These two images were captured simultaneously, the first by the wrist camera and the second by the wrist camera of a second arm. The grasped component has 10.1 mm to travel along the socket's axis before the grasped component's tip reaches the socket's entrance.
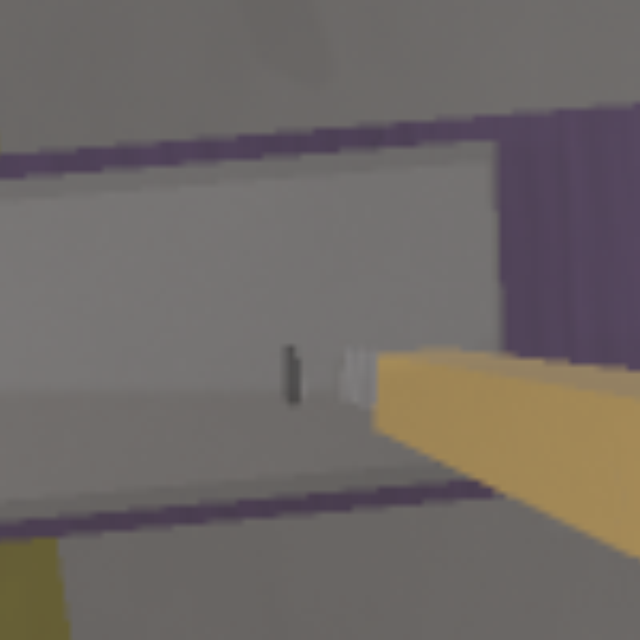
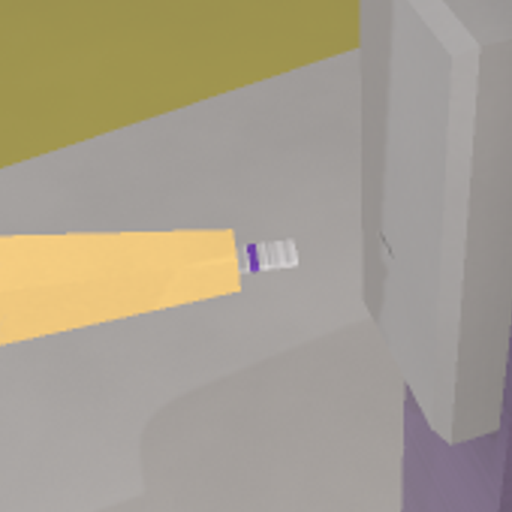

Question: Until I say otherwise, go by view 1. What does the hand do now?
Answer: Tilt the grasped component's back end 10° up in the image, pivoting on its tip. Shift the grasped component 2.3 mm away from the camera. Then slide it straight in.
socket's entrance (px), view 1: [293, 375]
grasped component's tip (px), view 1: [349, 372]
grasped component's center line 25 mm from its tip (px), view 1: [621, 449]
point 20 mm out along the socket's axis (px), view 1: [482, 374]
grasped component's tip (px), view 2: [296, 252]
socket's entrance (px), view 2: [385, 243]
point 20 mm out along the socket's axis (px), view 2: [204, 290]
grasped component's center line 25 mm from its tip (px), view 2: [48, 283]
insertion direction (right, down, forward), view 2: [0.93, -0.25, 0.28]
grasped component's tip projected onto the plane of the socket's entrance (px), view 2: [386, 229]
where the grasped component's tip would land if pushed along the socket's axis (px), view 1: [261, 373]
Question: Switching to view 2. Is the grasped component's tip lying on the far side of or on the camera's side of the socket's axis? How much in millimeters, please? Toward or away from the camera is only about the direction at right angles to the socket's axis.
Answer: camera's side, 1.9 mm
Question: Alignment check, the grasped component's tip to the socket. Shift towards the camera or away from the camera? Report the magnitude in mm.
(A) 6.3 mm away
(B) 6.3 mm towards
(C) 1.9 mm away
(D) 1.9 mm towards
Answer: C
